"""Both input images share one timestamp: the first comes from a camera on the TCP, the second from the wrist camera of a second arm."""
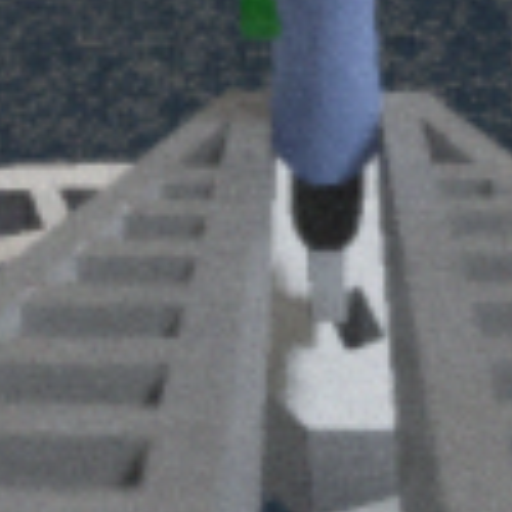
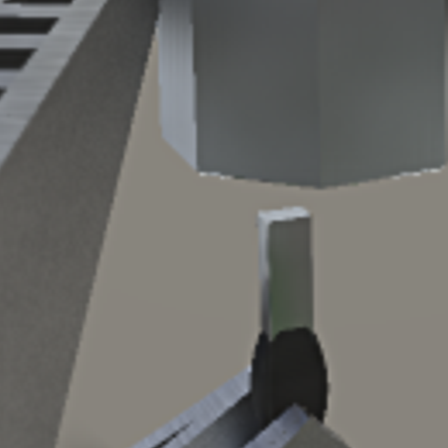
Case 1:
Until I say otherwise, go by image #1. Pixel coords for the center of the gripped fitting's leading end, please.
x=327, y=297
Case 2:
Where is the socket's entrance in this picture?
x=353, y=318
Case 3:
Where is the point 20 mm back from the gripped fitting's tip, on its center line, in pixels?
x=326, y=192
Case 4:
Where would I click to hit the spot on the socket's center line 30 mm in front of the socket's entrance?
x=355, y=162
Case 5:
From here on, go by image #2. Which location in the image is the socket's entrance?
x=283, y=150
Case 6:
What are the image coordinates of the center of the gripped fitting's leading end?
x=284, y=214
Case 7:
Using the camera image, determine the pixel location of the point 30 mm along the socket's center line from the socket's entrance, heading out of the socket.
x=290, y=382
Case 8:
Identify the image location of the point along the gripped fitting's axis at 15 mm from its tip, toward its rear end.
x=287, y=332
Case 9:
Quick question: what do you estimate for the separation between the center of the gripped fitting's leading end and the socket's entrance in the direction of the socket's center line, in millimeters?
6.8
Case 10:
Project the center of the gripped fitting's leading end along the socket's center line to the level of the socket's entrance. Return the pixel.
x=283, y=157
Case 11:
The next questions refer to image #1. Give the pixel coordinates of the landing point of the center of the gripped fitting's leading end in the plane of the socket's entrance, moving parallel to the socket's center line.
x=327, y=328
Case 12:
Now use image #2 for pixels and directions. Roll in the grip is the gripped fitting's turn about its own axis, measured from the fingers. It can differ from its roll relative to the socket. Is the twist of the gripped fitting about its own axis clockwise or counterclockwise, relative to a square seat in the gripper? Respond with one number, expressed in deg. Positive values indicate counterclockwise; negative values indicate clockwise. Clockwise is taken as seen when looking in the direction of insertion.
0
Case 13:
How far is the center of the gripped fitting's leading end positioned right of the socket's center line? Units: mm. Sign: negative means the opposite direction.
-0.1
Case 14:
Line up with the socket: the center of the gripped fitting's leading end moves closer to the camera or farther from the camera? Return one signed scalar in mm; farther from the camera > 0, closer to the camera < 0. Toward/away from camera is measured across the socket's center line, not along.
+2.6
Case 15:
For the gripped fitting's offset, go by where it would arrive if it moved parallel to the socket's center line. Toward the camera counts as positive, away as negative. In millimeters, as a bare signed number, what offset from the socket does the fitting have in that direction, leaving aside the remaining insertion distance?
2.6
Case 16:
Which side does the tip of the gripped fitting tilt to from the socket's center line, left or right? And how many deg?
0°
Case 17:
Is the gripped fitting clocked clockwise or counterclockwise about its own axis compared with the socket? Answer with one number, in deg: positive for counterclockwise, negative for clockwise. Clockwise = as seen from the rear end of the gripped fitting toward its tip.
-22
